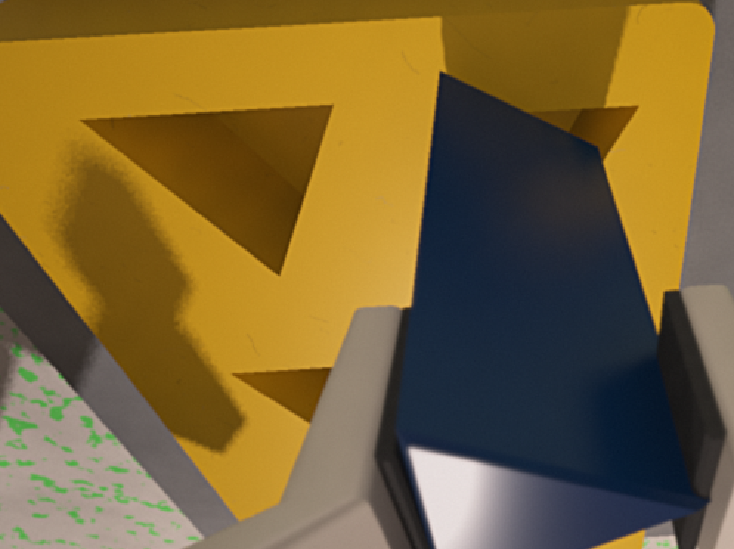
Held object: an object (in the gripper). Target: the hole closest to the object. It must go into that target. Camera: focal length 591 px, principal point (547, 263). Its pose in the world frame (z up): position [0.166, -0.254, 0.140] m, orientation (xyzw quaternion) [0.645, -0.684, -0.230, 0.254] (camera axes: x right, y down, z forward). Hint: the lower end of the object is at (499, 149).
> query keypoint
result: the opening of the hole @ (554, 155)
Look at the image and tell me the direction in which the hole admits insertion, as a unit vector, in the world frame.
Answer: [0.00, 0.00, -1.00]
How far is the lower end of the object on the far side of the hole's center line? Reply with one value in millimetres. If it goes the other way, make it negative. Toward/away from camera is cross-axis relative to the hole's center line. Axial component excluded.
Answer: -3.1
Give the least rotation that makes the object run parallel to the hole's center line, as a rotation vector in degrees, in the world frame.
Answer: [-2, 0, 0]
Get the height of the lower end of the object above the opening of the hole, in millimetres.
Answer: 2.2 mm
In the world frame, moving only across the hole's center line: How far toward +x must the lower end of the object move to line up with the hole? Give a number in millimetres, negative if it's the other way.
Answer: -3.3
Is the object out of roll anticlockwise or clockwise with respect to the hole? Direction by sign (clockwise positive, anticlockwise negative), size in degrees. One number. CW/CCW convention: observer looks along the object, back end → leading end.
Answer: 32
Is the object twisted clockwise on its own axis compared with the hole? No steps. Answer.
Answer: yes
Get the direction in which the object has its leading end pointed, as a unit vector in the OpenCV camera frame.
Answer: [-0.09, -0.64, 0.76]
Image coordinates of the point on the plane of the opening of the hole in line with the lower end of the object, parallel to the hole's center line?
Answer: (499, 143)
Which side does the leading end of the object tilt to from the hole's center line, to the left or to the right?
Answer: left
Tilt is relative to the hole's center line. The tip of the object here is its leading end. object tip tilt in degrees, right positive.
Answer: -2
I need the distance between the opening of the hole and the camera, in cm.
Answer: 11.8 cm
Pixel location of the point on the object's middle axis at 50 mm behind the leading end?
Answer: (511, 346)
